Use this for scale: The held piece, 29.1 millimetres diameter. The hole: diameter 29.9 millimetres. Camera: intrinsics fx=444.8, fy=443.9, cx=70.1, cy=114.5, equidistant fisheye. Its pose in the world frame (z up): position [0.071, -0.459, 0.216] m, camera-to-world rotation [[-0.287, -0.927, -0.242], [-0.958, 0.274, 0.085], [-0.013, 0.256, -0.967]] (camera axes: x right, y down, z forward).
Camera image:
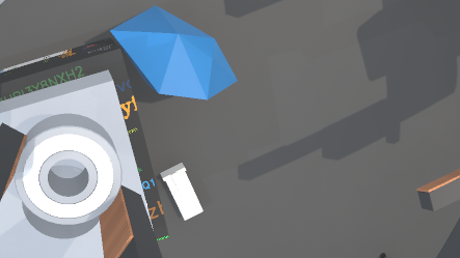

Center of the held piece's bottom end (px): x=67, y=161
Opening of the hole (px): x=63, y=203
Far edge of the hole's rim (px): x=61, y=238
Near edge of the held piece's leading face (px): x=70, y=113
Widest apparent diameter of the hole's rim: 83 px
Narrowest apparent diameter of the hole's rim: 73 px
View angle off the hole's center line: 26°
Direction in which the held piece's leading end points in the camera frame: [-0.02, -0.26, 0.97]
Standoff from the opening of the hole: 21.5 mm
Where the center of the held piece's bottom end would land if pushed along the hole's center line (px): x=68, y=138
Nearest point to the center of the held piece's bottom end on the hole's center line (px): x=61, y=233
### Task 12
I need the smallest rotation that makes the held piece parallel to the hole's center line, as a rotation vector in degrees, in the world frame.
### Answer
[-2, 1, 0]
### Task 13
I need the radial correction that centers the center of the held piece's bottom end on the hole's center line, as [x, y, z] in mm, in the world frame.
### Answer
[-22.9, 8.9, 0.0]
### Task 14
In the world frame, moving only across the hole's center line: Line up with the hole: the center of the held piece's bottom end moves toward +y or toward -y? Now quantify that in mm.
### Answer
+y, 8.9 mm
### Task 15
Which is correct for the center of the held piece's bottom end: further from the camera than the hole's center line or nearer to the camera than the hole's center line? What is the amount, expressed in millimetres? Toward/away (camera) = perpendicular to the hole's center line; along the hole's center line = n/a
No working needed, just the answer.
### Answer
Nearer, 24.6 mm
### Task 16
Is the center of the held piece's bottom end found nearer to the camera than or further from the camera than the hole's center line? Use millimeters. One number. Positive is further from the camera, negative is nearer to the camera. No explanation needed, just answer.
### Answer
-24.6
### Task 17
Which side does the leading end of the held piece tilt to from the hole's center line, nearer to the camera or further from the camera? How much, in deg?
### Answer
0°
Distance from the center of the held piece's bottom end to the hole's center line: 24.6 mm
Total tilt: 2°
